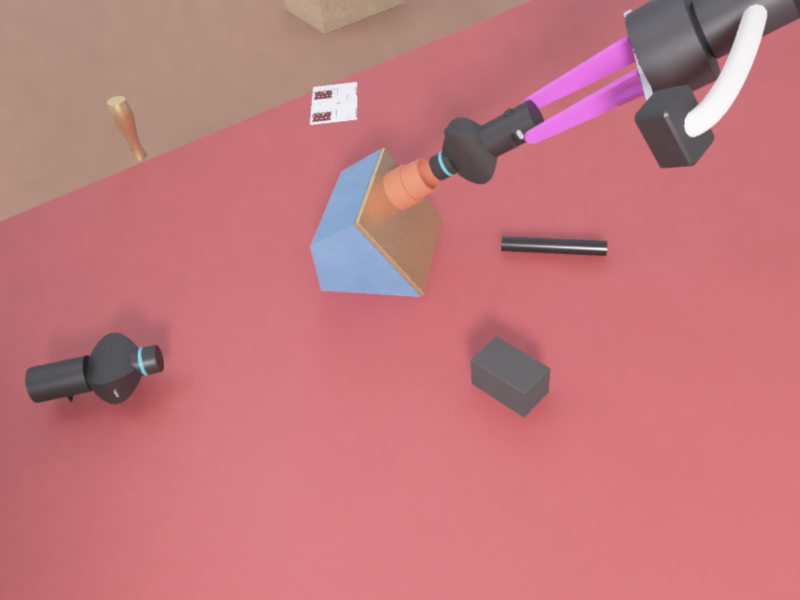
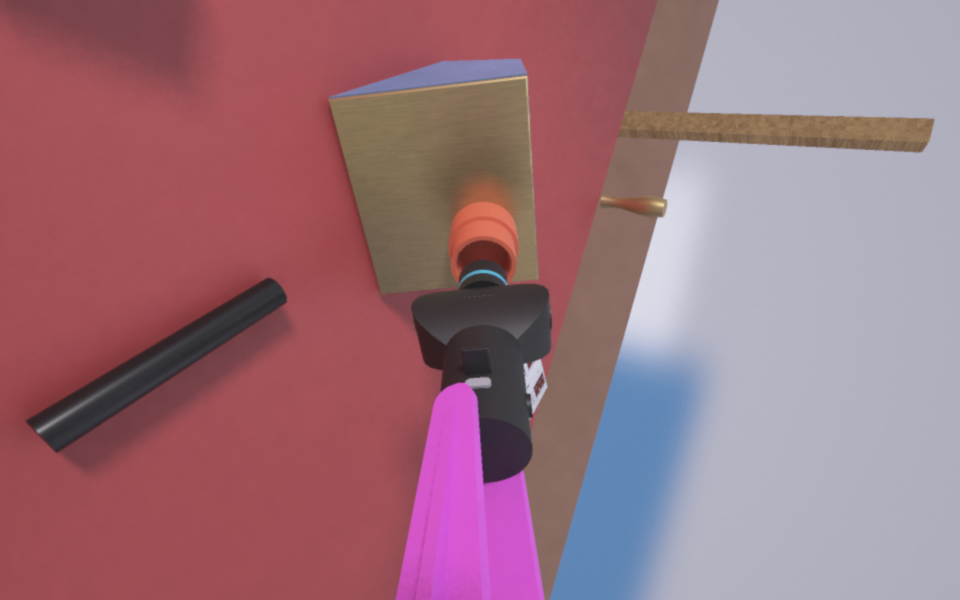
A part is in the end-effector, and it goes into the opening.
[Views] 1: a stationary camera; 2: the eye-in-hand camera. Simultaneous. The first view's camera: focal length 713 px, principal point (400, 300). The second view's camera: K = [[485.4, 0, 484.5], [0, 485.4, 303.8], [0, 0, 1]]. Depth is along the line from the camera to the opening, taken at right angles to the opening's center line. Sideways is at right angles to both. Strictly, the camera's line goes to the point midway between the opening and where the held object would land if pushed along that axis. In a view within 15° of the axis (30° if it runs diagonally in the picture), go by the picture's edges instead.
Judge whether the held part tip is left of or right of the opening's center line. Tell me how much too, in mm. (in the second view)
0 mm

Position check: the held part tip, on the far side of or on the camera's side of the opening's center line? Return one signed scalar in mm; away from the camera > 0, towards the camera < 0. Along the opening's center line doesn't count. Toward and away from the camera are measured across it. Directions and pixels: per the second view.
3

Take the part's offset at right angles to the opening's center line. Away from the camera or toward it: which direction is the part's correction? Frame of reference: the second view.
Toward the camera.
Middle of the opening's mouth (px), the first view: (427, 174)
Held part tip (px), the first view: (436, 169)
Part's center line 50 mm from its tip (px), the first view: (486, 142)
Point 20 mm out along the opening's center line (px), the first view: (447, 164)
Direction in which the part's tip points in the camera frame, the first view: [-0.77, 0.32, 0.55]
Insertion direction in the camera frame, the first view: [-0.77, 0.32, 0.55]
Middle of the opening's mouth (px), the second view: (483, 265)
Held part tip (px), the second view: (483, 279)
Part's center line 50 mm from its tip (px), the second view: (483, 350)
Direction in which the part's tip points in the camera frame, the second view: [0.00, -0.56, 0.83]
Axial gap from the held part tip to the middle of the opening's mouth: 8 mm
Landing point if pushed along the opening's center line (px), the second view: (483, 270)
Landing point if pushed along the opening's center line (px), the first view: (428, 173)

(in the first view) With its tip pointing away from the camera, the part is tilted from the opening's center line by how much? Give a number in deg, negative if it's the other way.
0

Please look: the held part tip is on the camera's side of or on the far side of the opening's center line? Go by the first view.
Far side
